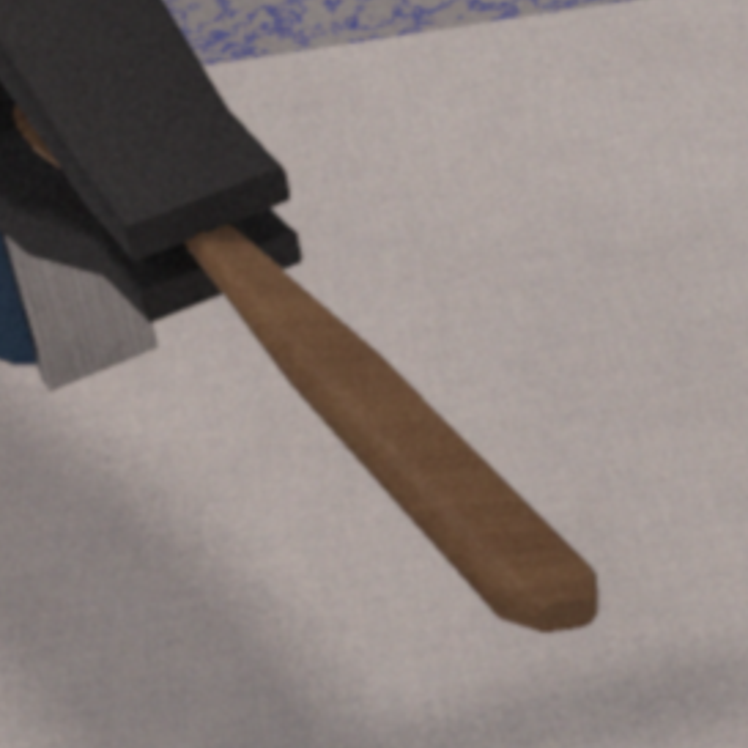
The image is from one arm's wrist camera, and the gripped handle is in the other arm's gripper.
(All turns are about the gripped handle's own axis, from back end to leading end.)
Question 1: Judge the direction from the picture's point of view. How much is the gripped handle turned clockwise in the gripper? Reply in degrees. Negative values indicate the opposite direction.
22

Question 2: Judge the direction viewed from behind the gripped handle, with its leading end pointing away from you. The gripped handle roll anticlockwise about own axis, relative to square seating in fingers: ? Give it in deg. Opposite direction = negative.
22

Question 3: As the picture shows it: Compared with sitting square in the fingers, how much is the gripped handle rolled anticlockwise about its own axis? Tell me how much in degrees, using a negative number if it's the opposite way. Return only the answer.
-22

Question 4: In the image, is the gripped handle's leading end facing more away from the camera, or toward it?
toward

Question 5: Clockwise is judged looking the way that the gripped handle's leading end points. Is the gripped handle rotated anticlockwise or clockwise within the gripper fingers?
anticlockwise
